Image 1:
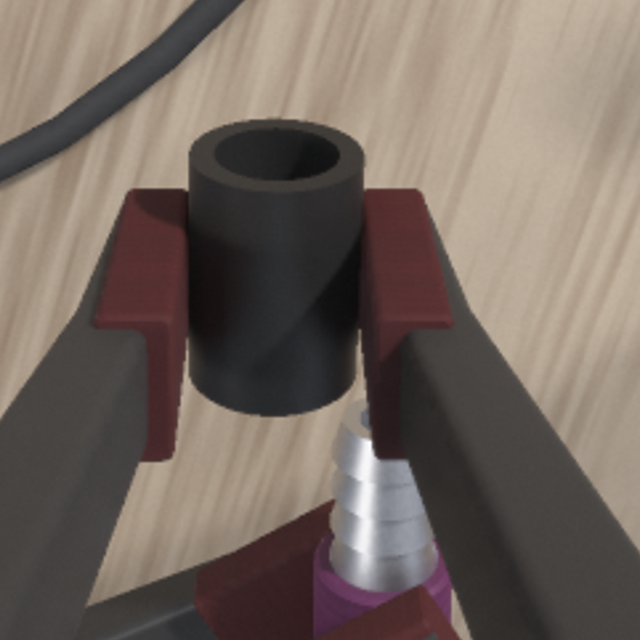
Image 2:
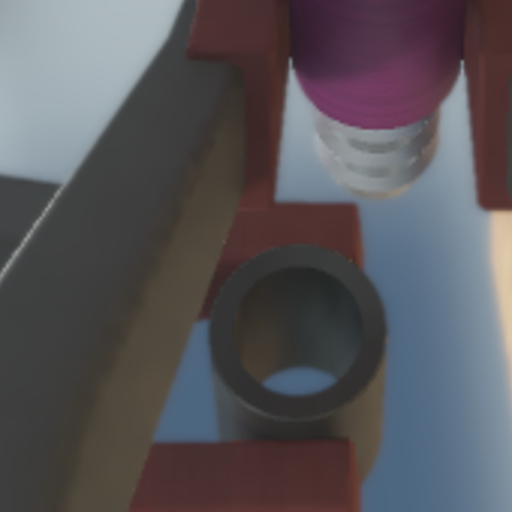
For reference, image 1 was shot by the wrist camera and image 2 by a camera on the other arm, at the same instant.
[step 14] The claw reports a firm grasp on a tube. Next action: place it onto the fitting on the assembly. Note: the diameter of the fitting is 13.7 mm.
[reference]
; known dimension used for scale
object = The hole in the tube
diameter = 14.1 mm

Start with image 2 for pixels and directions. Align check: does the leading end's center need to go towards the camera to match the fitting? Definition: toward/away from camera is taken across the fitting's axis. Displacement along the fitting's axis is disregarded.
no
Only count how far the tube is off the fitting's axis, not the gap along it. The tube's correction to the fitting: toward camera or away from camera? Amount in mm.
Away from camera, 13.7 mm.
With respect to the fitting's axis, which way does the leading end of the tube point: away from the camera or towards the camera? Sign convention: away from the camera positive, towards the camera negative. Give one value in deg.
-1
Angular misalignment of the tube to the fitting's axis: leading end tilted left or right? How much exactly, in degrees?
right, 1°
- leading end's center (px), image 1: (272, 369)
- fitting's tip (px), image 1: (386, 418)
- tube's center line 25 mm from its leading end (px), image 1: (276, 172)
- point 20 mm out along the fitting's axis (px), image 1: (390, 271)
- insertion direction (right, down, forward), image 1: [-0.01, 0.97, 0.26]
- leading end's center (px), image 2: (298, 328)
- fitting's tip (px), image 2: (376, 155)
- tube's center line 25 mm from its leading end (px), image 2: (300, 420)
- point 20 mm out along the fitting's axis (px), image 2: (375, 243)
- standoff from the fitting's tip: 11.7 mm
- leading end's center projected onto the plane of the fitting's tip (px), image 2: (295, 278)
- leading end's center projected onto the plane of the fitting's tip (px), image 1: (272, 458)
